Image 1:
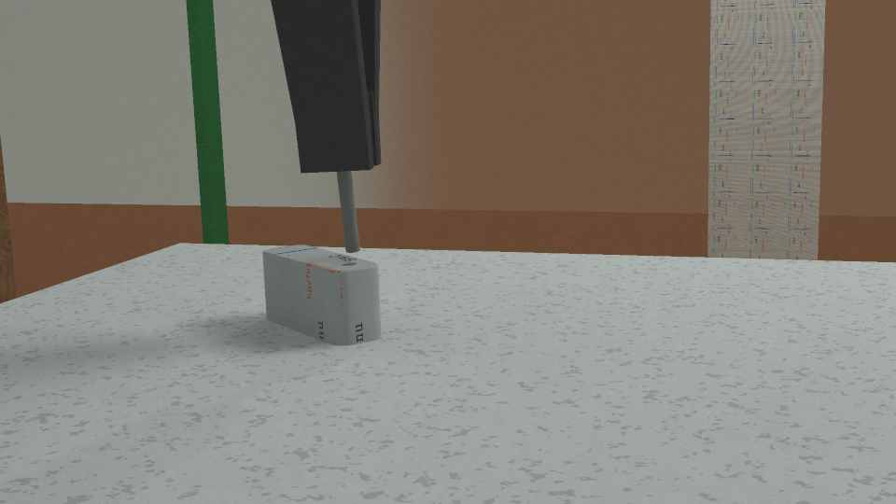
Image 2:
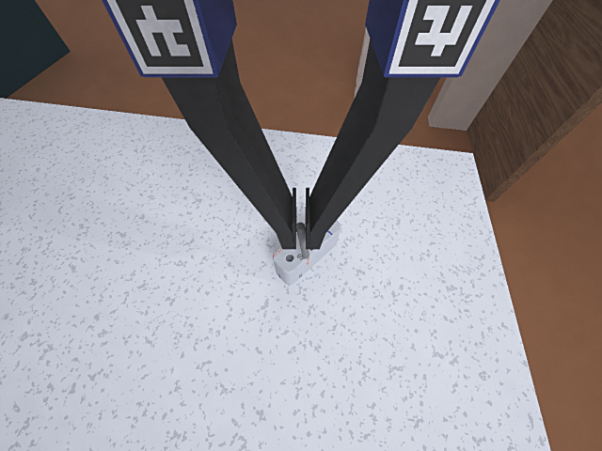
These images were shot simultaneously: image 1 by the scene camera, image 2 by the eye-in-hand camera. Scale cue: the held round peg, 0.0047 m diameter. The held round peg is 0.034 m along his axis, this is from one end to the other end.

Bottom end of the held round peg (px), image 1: (352, 250)
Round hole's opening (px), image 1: (347, 263)
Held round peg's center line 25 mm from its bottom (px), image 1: (344, 175)
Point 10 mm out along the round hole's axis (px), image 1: (345, 232)
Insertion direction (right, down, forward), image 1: [0.03, 0.98, 0.18]
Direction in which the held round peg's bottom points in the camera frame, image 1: [0.08, 0.96, 0.28]
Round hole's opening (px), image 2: (289, 257)
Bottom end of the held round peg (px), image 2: (305, 255)
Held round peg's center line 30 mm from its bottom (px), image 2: (300, 229)
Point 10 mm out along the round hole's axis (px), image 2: (289, 250)
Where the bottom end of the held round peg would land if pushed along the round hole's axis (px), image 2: (305, 257)
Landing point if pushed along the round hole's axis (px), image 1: (353, 257)
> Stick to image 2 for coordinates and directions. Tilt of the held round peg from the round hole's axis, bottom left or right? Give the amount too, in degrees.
Right, 5.9 degrees
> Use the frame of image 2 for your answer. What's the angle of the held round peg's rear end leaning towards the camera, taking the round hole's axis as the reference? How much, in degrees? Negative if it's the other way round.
-2.5
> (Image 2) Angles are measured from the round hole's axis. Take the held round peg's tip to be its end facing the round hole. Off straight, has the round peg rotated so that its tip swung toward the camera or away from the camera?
Toward the camera
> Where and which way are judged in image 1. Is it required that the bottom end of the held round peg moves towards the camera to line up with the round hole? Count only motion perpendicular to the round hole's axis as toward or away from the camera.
Yes
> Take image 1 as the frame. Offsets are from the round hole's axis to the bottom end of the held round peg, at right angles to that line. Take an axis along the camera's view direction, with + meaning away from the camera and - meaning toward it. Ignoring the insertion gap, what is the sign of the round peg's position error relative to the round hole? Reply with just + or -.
+
